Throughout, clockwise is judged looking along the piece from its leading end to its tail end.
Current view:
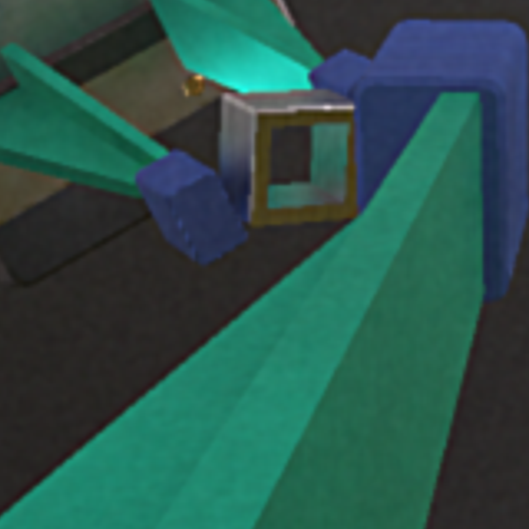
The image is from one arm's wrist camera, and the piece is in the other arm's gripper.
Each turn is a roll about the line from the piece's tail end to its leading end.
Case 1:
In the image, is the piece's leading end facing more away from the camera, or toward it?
toward
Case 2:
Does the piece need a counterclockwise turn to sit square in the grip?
yes
